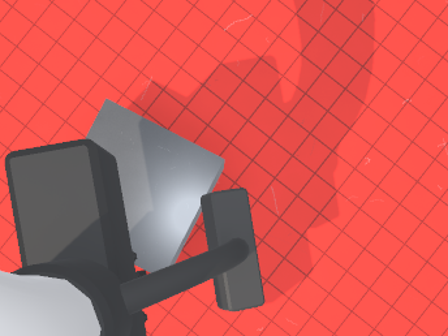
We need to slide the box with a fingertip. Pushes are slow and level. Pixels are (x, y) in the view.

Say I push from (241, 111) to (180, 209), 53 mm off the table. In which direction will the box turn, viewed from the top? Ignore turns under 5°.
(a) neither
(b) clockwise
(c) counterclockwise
b
